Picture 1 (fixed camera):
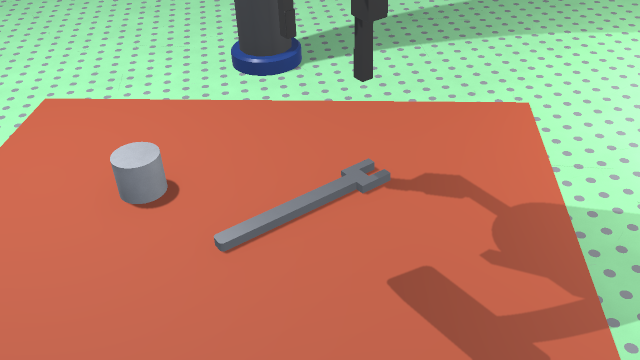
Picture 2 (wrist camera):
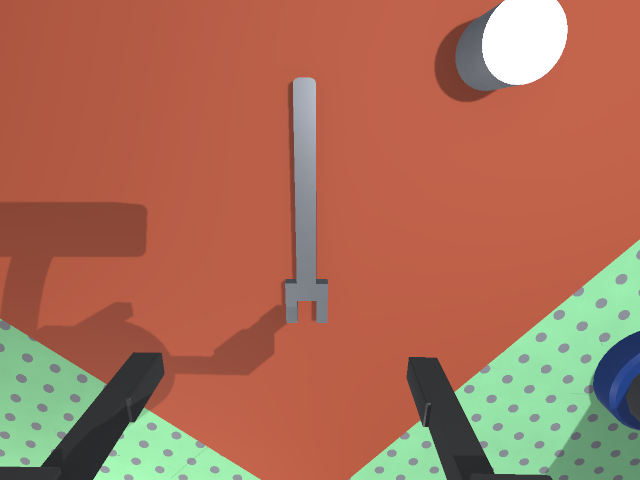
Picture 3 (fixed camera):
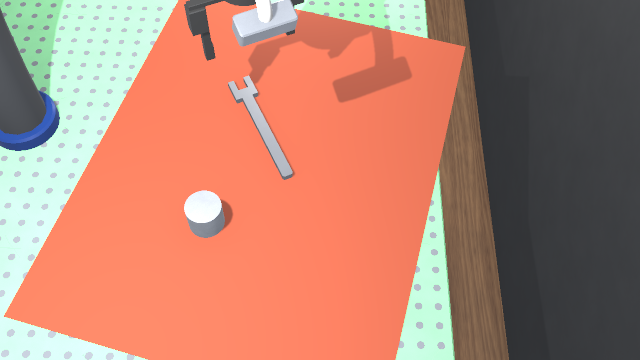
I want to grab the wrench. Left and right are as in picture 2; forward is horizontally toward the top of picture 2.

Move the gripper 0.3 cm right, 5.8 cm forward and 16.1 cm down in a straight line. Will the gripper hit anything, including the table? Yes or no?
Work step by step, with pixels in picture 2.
Path of the gripper's tip: [285, 365] to [306, 161]
Height above the table: 14.0 cm to -2.2 cm
After 14.9 cm, a finger hits the table at [371, 170].
Answer: Yes
